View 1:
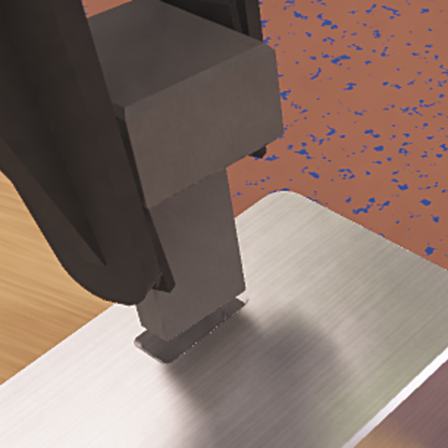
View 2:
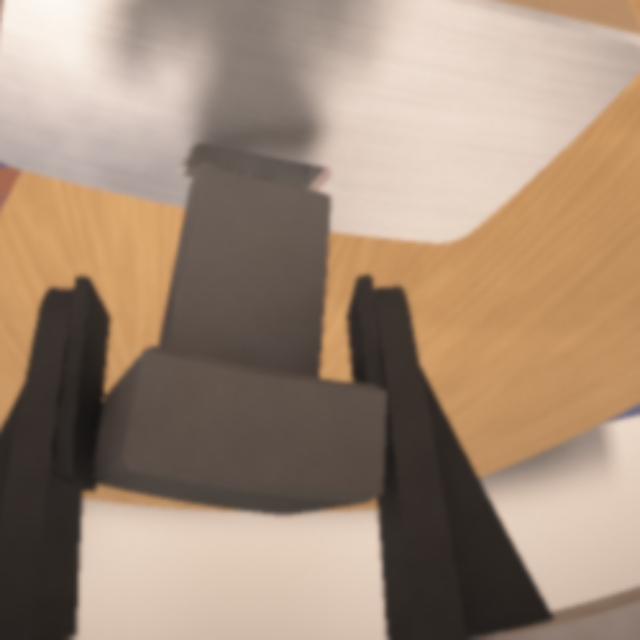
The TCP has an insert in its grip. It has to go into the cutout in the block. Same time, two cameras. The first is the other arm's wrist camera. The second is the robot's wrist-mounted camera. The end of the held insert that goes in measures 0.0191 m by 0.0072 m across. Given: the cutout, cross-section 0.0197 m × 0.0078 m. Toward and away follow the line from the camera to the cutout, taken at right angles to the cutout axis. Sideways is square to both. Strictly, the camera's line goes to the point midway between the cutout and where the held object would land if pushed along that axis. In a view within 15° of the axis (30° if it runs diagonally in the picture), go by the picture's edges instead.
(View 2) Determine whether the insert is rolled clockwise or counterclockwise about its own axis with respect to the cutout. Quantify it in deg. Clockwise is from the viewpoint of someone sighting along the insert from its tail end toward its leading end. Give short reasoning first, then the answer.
Across its leading end, its midline runs from (200, 171) to (319, 201)
Matched to the cutout, that would run from (201, 171) to (318, 202)
So it's rolled about 1° counterclockwise
So: Counterclockwise, 1 degree
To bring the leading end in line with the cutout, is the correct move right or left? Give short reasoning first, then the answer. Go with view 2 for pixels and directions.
Leading end at (260, 187), cutout at (255, 172)
Gap along the axis ≈ 3.8 mm
Pushed straight in, it lands at (261, 165)
Its miss has a component of 5.7 px right
Scale that way ≈ 6.9 px/mm
Offset = 5.7 / 6.9 = 0.8 mm
So: Left
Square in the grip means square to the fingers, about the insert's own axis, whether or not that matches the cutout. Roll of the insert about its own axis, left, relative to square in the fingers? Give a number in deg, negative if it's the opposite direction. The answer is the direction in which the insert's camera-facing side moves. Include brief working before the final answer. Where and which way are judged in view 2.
Across its leading end, its midline runs from (200, 171) to (319, 201)
Square in the fingers, that would run from (198, 181) to (323, 192)
So it's rolled about 19° right
So: -19
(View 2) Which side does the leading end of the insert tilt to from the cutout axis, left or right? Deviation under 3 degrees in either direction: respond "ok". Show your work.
Leading end at (260, 187)
30 mm back along its center line: (234, 388)
If it were straight, that would be at (258, 390)
The difference has a component of 24.4 px left
At about 8.44 px/mm, that's 24.4 / 8.44 = 2.9 mm
Its tail end leans asin(2.9 / 30) = 6° that way, so its leading end points right
So: Right
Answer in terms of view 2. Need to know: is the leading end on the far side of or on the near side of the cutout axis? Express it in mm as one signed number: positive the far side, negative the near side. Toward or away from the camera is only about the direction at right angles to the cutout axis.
-2.1
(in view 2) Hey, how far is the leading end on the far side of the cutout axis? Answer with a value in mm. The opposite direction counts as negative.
-2.1
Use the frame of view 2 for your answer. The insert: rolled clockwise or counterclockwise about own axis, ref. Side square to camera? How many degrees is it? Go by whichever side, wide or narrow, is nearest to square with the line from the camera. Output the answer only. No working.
Clockwise, 15 degrees
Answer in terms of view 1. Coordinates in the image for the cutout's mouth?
(192, 320)
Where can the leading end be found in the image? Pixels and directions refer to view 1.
(195, 310)
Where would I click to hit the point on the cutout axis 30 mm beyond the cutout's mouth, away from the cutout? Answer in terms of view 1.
(144, 174)
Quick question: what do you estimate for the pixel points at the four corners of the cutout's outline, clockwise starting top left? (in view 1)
(137, 341), (216, 282), (245, 299), (166, 361)
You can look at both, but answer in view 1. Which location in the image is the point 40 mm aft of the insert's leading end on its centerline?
(143, 79)
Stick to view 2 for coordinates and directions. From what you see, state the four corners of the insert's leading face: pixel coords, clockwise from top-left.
(206, 162), (326, 193), (311, 210), (195, 180)
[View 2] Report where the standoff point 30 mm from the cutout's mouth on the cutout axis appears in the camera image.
(252, 366)
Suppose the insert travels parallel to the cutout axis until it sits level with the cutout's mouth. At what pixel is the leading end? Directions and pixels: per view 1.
(200, 326)
